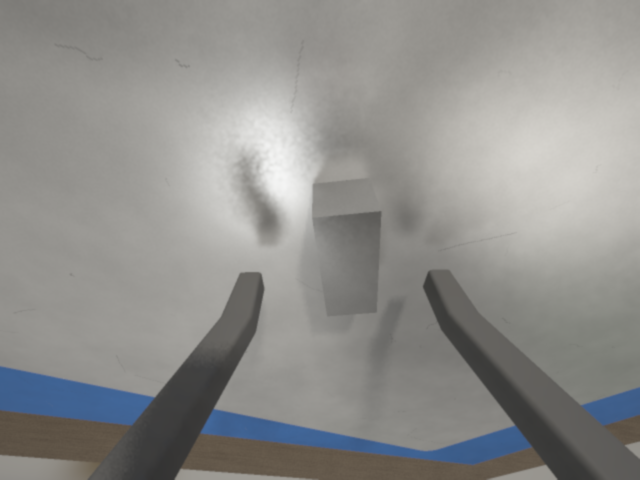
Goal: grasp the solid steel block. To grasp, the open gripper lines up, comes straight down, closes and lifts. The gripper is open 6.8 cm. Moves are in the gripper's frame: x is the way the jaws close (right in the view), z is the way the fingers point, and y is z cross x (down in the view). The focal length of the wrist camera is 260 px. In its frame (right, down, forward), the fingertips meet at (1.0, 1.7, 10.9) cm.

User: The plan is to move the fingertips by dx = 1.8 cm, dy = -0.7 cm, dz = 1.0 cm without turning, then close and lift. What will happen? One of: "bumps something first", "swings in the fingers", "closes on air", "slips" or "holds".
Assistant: holds

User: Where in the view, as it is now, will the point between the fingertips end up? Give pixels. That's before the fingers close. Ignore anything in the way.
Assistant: (386, 251)

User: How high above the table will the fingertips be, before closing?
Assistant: 1.2 cm
